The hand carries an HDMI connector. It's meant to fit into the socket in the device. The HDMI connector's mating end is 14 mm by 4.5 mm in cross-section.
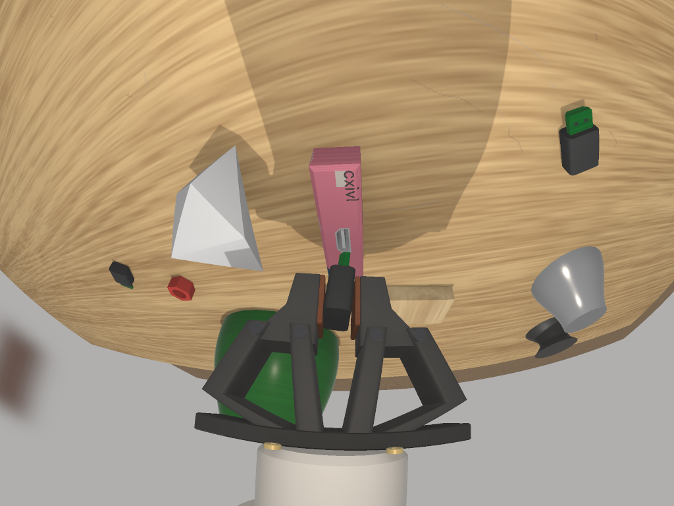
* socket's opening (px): [343, 241]
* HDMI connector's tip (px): [344, 261]
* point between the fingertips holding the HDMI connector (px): [339, 286]
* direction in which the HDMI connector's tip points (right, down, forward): [0.12, -0.75, 0.65]
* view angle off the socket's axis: 47 degrees
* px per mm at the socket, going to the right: 2.3
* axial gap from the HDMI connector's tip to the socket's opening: 7.5 mm
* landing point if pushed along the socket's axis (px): [345, 249]
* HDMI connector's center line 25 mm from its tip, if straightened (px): [341, 312]

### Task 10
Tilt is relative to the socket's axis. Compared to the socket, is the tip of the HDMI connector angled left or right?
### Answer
Right.

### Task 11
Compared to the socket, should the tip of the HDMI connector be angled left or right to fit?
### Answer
Left.

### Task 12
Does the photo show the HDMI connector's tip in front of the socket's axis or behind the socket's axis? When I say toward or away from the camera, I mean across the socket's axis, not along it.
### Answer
behind

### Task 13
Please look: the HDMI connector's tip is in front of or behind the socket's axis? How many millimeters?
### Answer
behind, 5.2 mm
